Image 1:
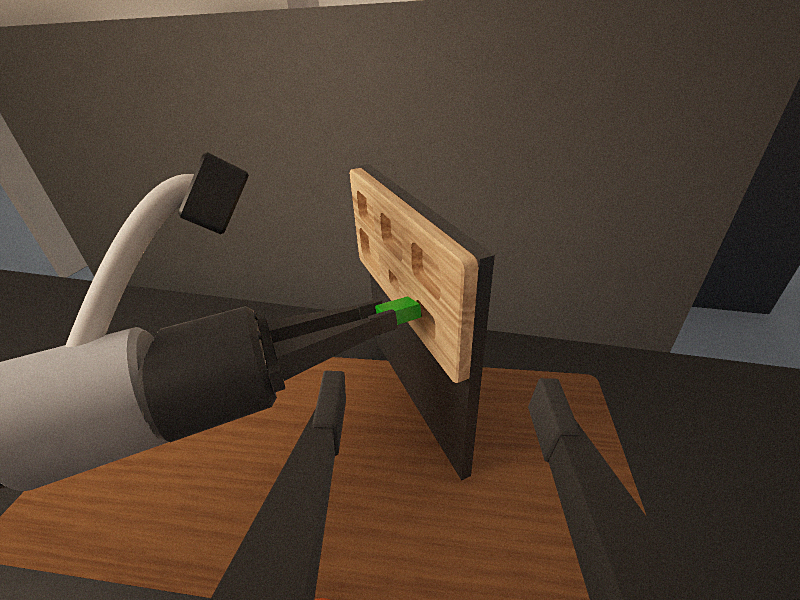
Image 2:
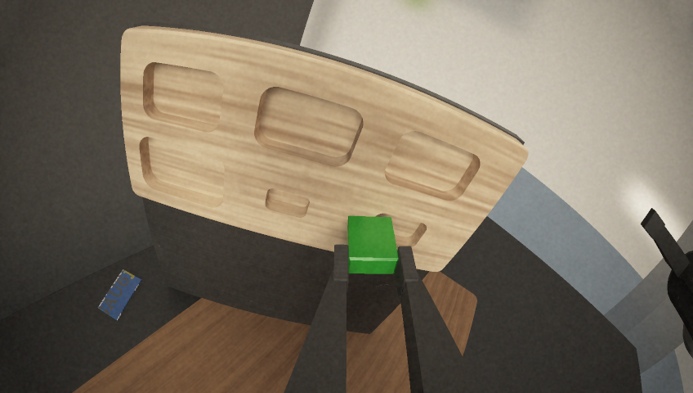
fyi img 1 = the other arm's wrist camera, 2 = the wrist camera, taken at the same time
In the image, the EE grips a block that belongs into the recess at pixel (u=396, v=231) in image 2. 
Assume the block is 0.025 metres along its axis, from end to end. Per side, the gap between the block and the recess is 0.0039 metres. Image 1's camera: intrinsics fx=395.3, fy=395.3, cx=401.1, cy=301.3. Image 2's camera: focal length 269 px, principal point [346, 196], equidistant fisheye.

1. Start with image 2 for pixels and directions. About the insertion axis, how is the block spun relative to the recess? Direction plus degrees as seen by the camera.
CCW 16°
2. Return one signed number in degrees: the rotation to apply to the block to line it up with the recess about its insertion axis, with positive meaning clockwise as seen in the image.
16
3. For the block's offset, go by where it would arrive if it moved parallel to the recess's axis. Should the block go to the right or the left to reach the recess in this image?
The right
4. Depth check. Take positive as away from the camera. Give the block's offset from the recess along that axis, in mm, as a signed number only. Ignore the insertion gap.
-8.0
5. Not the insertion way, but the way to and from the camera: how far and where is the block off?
8.0 mm too close to the camera
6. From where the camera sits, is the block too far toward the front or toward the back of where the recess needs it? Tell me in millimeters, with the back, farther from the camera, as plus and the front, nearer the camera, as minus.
-8.0 mm
